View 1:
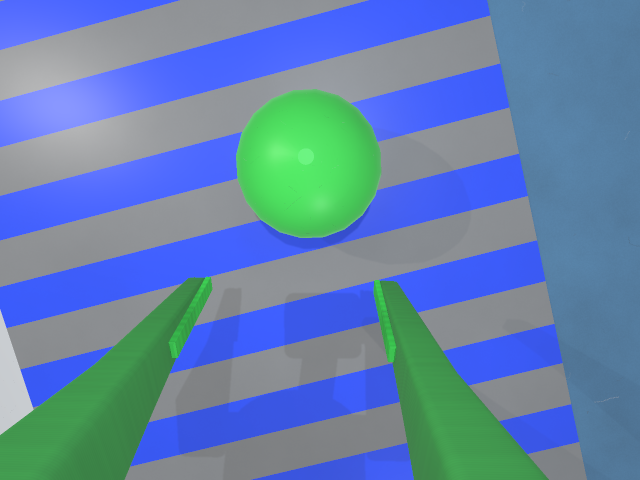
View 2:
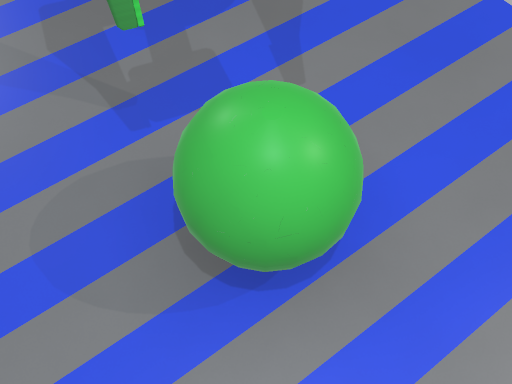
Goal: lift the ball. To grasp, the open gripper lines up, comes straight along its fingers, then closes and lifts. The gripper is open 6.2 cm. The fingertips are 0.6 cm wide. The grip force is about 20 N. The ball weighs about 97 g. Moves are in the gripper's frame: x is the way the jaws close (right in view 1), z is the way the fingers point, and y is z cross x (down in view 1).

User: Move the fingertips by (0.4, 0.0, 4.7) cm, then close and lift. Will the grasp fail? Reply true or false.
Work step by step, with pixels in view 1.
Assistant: Open fingertips: (246, 232) and (370, 235)
Their height above the table: 2.7 cm
Way in: clear.
The fingers overlap it by 1.0 cm from their tips.
They only catch its edge, so the first finger pushes it aside.
Answer: true

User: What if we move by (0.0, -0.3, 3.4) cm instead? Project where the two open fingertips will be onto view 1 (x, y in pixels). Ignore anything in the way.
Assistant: (231, 239) and (365, 242)

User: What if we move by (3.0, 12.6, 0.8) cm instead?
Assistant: (296, 474) and (410, 477)

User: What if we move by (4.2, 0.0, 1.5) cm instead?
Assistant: (322, 265) and (470, 268)

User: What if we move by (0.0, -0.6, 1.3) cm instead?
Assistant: (219, 252) and (371, 255)

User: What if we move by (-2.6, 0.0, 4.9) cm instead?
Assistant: (187, 230) and (310, 232)

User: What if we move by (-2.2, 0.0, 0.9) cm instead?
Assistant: (164, 270) and (316, 272)

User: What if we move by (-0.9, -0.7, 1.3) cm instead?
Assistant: (197, 250) and (349, 253)

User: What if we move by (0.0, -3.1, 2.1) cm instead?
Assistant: (217, 189) and (372, 192)
